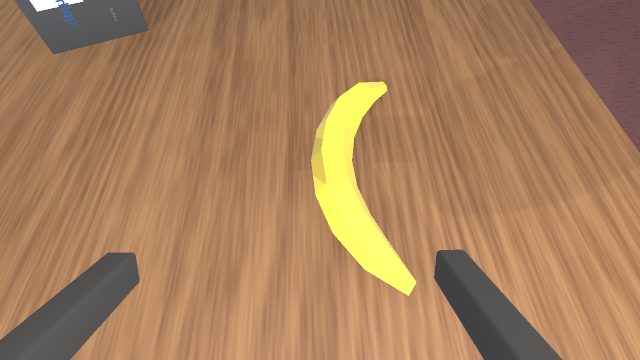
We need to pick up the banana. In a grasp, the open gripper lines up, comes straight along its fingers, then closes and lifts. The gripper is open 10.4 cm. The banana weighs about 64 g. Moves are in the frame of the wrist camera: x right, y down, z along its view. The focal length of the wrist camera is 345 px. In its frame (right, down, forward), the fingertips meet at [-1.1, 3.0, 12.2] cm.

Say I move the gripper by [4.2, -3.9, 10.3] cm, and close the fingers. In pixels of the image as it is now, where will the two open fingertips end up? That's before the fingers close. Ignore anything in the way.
[286, 166] and [445, 165]

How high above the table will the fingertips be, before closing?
1.3 cm

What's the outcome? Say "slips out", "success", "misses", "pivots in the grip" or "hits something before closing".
success
